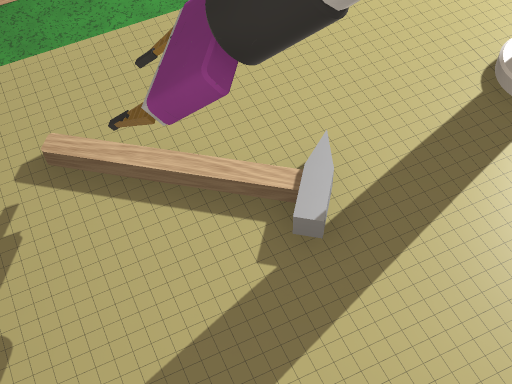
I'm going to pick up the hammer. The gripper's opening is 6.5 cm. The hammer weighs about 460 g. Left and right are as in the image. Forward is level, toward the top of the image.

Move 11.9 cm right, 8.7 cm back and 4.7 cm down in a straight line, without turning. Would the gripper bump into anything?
No.
